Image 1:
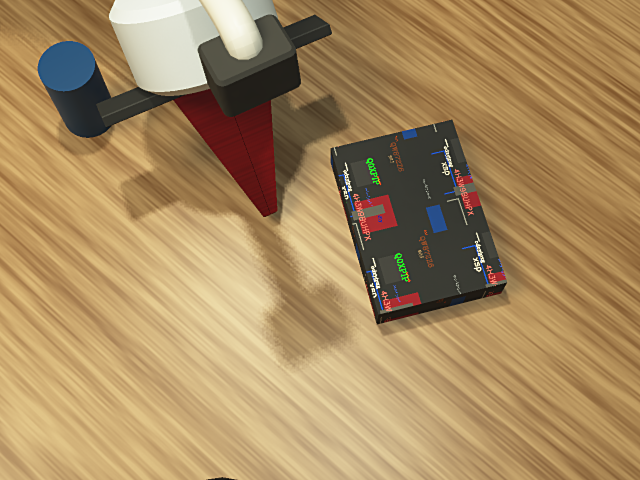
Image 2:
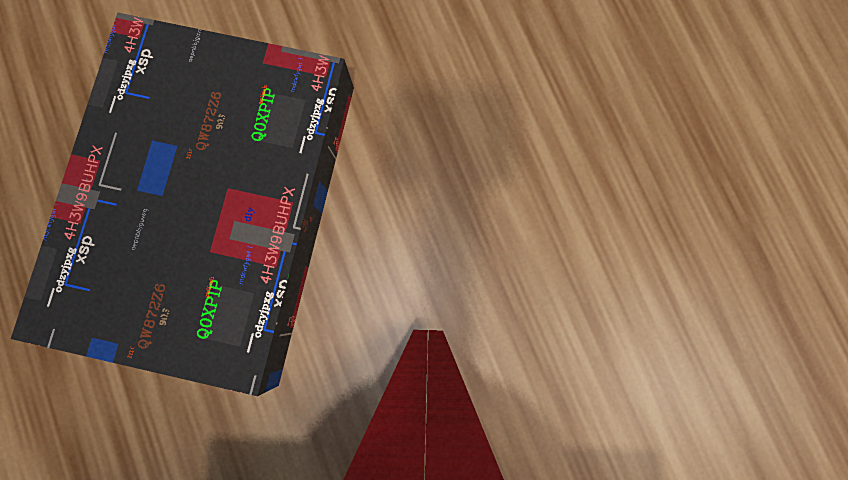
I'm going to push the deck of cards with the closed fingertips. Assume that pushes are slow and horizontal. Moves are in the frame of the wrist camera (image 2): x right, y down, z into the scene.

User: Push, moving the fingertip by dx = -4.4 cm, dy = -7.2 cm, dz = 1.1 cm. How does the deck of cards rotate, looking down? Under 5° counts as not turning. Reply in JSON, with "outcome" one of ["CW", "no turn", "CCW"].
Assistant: {"outcome": "CCW"}
